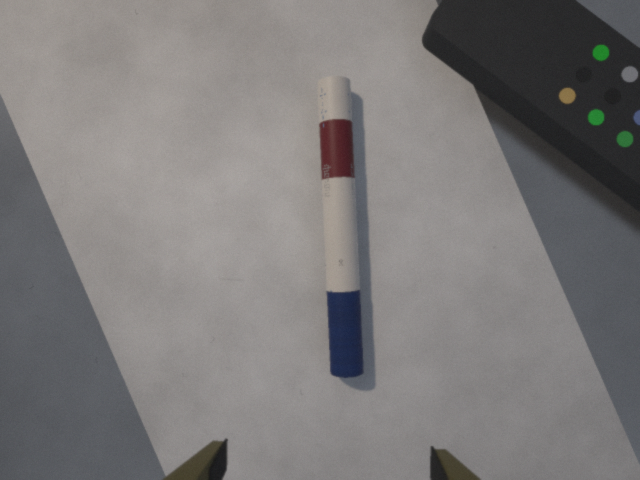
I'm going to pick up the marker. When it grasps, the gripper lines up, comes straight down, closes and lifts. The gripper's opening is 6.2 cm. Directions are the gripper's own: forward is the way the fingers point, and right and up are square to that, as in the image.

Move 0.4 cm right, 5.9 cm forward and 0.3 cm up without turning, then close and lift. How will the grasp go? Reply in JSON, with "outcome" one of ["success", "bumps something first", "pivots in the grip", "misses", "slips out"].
{"outcome": "misses"}

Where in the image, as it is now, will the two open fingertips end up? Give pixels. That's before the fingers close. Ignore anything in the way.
(268, 379) and (408, 384)

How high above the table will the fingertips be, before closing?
2.5 cm

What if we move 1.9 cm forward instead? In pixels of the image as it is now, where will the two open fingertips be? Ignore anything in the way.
(240, 426) and (417, 432)

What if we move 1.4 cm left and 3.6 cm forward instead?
(215, 406) and (373, 411)

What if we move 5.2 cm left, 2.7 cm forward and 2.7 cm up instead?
(109, 341) and (273, 346)

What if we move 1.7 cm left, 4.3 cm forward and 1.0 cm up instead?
(212, 374) and (363, 378)

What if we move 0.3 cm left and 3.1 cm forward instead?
(238, 412) and (402, 417)

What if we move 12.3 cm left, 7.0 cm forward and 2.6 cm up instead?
(12, 315) and (139, 319)
